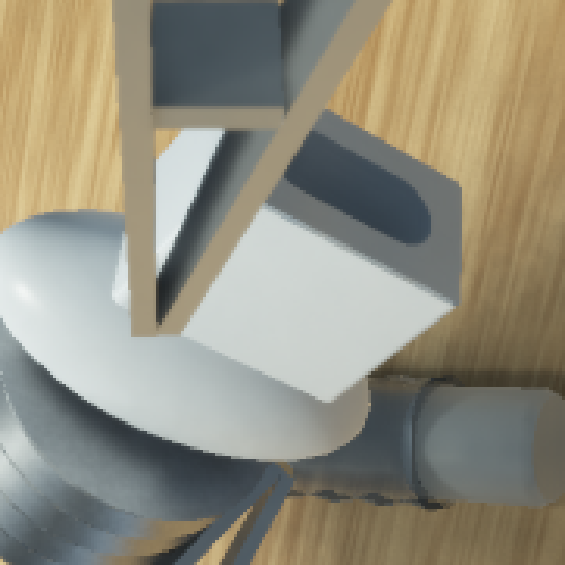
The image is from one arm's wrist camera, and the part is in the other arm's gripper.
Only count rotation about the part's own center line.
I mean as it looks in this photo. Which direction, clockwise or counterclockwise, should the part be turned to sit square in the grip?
Clockwise
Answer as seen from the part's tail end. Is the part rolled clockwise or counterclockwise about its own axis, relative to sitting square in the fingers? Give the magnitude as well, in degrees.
19 deg clockwise
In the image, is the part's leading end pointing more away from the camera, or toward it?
Toward
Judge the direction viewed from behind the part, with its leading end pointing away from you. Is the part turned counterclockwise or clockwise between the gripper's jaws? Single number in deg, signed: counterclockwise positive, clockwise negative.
-19
